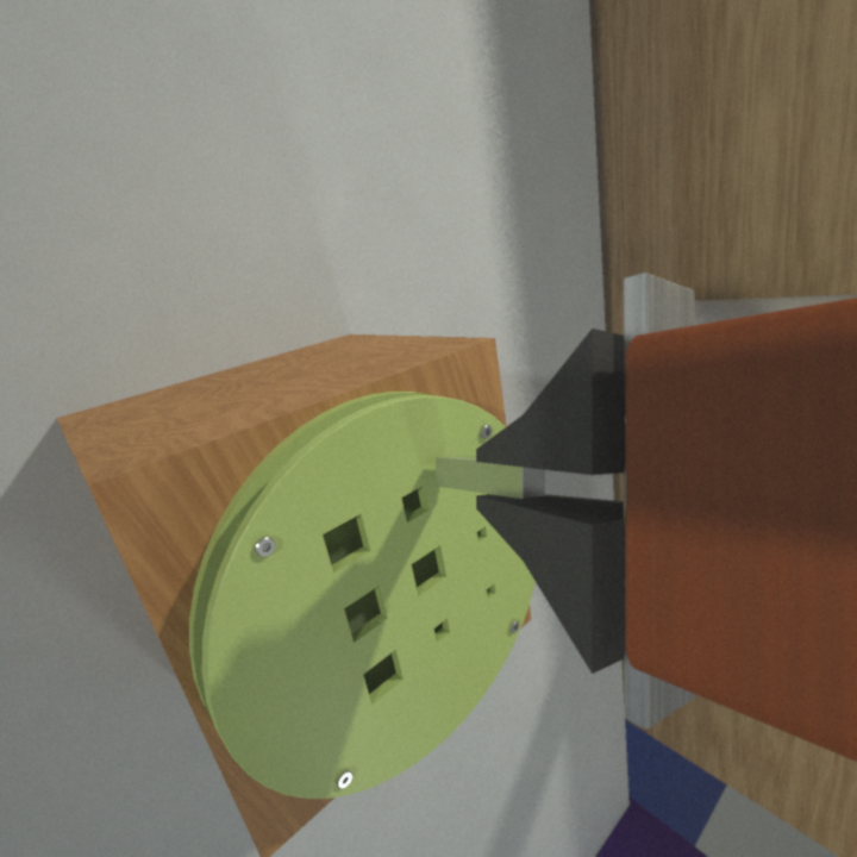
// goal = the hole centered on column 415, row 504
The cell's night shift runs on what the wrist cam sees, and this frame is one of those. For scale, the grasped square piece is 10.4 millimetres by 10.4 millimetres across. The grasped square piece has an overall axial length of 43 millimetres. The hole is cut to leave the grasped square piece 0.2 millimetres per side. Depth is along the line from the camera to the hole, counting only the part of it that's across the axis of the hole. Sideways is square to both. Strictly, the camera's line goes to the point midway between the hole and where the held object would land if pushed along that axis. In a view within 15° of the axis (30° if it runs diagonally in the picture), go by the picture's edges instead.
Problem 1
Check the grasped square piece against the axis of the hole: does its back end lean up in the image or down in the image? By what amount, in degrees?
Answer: Up, 7 degrees

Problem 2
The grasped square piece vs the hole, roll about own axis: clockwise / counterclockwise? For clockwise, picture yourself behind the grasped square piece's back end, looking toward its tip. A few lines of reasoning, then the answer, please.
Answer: Across its tip, its midline runs from [446, 485] to [446, 457]
Matched to the hole, that would run from [450, 484] to [442, 458]
So it's rolled about 21° clockwise
=> Clockwise

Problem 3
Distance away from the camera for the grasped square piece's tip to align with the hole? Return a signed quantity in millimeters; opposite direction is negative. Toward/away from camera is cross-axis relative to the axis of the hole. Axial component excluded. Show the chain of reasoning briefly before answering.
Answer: Tip at [446, 471], hole at [415, 504]
Gap along the axis ≈ 4.6 mm
Pushed straight in, it lands at [438, 468]
Its miss has a component of 8.3 px away from the camera
Scale that way ≈ 1.96 px/mm
Offset = 8.3 / 1.96 = 4.2 mm
=> -4.2

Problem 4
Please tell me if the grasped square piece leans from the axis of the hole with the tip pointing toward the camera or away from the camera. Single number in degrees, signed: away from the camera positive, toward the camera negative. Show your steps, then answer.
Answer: Tip at [446, 471]
30 mm back along its center line: [503, 477]
If it were straight, that would be at [507, 492]
The difference has a component of 7.3 px toward the camera
At about 1.96 px/mm, that's 7.3 / 1.96 = 3.7 mm
Its back end leans asin(3.7 / 30) = 7° that way, so its tip points away from the camera
=> 7
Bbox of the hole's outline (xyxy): [401, 485, 428, 523]
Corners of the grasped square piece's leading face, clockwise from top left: [435, 457], [457, 456], [456, 484], [434, 486]
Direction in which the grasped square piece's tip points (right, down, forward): [-0.59, 0.01, 0.80]
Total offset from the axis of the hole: 15.9 mm
